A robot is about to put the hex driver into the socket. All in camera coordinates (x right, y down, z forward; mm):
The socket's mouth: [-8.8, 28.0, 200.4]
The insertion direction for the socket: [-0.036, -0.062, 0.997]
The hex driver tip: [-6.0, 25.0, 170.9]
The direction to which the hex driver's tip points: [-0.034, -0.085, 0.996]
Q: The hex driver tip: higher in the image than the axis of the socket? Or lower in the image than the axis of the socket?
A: Higher

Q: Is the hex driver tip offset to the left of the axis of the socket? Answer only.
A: No

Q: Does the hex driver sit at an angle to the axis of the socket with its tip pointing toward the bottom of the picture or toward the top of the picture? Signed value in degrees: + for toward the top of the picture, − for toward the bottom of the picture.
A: +1.4

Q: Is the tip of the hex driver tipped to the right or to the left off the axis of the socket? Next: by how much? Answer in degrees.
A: 0.1 degrees right
